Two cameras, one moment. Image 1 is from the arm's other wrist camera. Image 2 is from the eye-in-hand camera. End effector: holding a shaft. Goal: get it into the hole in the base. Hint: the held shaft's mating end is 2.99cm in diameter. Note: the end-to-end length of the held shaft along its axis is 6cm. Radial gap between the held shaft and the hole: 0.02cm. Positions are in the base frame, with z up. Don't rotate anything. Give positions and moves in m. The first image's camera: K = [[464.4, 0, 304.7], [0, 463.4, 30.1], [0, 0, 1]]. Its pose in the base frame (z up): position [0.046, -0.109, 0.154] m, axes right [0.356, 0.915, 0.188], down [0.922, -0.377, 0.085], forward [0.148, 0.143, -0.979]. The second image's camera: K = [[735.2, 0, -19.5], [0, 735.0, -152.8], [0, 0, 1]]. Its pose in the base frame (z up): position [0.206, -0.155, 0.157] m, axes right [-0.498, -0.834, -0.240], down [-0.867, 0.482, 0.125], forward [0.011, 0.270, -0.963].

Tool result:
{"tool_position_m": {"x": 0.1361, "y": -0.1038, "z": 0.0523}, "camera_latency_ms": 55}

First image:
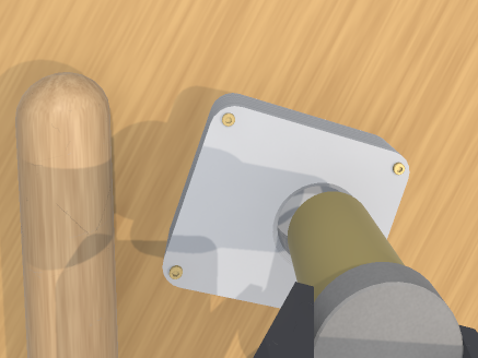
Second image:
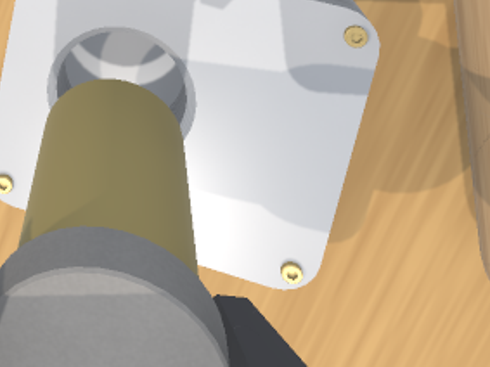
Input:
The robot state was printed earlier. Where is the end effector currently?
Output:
{"x": 0.1361, "y": -0.1038, "z": 0.0523}
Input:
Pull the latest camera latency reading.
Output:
55 ms
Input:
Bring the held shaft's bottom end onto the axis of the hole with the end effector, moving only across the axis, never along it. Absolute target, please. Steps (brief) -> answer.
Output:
Now at {"x": 0.1361, "y": -0.1038, "z": 0.0523}
Move by {"x": 0.0034, "y": -0.0028, "z": 0.0000}
x: 0.1361 + 0.0034 = 0.1395
y: -0.1038 - 0.0028 = -0.1066
z: 0.0523 + 0.0000 = 0.0523
Final answer: {"x": 0.1395, "y": -0.1066, "z": 0.0523}
